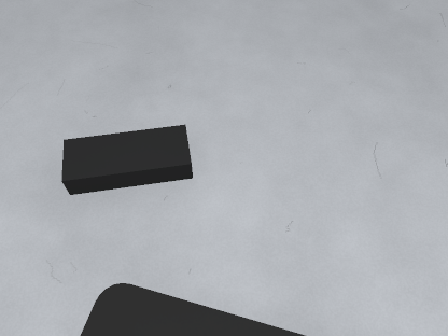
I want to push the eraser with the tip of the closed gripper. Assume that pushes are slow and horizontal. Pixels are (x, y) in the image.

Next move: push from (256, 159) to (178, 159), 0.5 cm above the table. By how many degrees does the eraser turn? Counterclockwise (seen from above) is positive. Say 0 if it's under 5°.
0
